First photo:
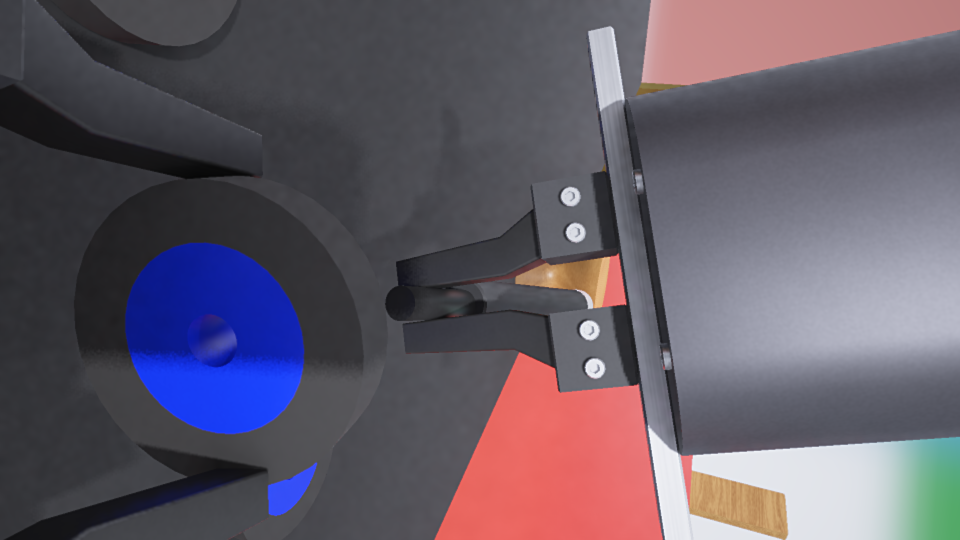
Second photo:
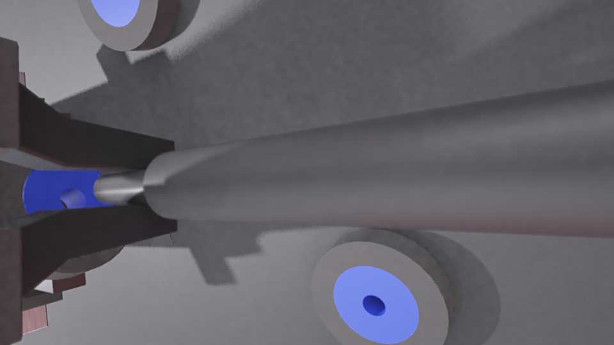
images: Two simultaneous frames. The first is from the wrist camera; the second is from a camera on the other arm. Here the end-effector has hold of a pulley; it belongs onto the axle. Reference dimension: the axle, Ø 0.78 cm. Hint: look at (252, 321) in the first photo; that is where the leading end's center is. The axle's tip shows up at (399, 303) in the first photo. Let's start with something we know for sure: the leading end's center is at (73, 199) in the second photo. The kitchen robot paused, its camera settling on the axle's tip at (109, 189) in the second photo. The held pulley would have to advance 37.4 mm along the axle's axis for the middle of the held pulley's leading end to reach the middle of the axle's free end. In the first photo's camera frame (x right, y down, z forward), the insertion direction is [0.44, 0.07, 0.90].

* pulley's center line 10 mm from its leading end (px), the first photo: (214, 339)
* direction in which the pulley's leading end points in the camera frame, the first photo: [0.20, -0.19, 0.96]
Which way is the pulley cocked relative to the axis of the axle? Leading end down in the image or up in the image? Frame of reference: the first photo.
up
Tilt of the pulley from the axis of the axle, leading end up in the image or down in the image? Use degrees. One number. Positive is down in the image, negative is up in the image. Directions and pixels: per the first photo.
-15.1
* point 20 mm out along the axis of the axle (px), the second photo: (78, 190)
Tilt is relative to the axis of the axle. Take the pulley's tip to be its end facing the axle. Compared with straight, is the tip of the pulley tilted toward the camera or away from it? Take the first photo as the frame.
The tip is tilted 14.0° away from the camera.
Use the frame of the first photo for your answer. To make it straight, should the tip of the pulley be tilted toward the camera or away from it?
The tip should be tilted 14.0° toward the camera.
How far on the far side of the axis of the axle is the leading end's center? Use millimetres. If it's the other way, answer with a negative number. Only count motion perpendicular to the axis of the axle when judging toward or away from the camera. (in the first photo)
4.2
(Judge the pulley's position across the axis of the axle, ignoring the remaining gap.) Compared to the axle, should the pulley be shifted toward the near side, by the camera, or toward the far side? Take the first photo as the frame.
Toward the near side, 4.2 mm.
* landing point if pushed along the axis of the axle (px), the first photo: (383, 318)
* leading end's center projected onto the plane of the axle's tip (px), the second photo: (127, 198)
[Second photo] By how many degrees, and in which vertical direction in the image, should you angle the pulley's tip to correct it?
16.8° down
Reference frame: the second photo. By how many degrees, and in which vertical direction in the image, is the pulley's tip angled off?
16.8° up
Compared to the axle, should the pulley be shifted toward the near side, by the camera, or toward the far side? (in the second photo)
Toward the near side, 4.6 mm.
